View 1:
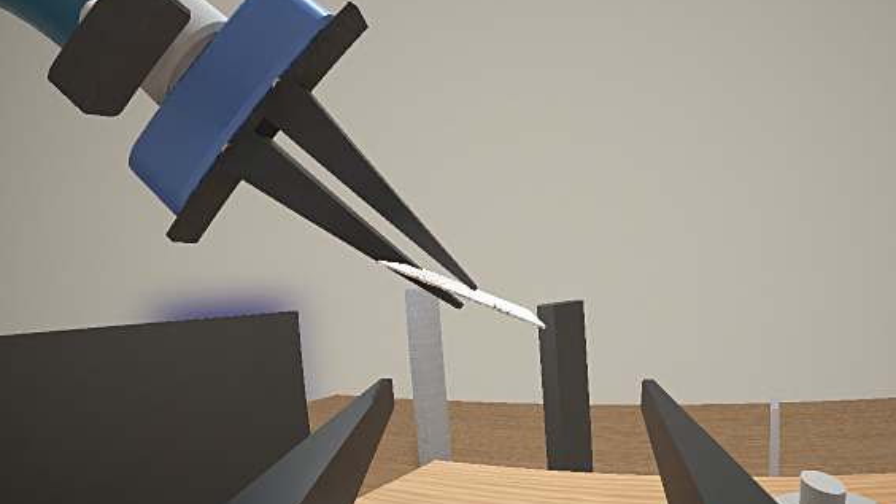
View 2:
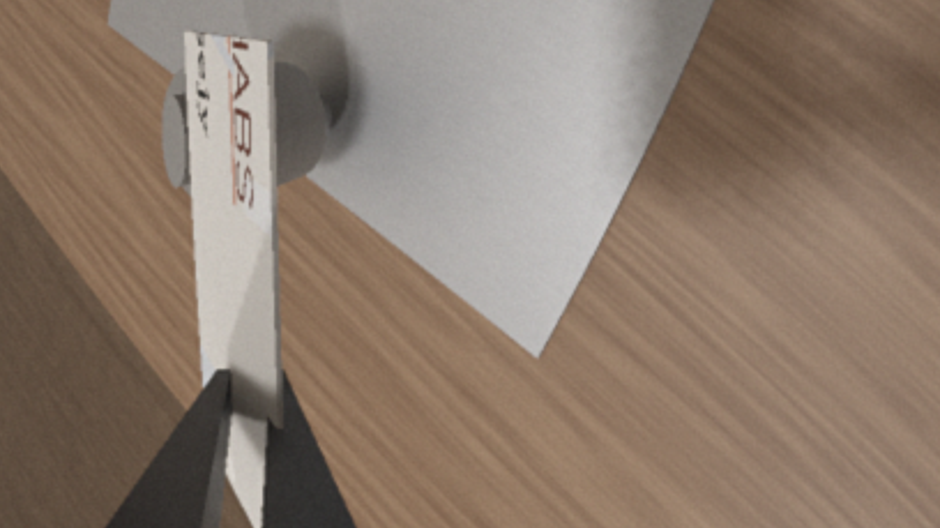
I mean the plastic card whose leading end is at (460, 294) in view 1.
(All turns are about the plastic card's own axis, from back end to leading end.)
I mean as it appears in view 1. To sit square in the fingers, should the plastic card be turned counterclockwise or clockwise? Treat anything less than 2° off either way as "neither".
clockwise
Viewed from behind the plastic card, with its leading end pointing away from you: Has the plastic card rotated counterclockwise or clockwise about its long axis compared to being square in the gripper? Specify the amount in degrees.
clockwise, 18.3°
